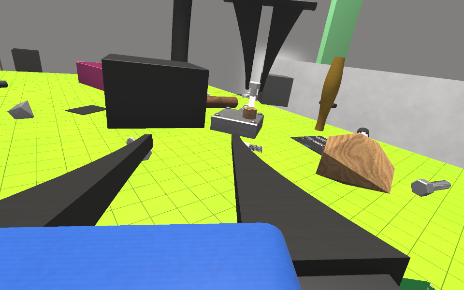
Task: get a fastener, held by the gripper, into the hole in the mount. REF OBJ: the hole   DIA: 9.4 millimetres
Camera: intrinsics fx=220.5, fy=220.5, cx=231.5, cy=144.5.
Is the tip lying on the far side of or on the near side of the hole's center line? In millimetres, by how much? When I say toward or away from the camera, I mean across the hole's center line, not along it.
Hard to tell from this view: probably between 16 mm to the near side and 9 mm to the far side. I'd look again from closer, or from another side.

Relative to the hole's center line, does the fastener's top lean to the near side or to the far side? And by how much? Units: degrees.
Unclear from this view: probably between 6° to the near side and 31° to the far side. A closer look or another angle would help.
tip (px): [251, 106]
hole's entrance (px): [250, 108]
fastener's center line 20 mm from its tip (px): [253, 90]
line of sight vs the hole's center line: 78°
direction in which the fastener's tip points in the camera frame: [-0.13, 0.92, 0.37]
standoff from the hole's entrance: 2 mm
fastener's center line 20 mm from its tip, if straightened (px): [253, 90]
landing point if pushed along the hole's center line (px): [250, 108]
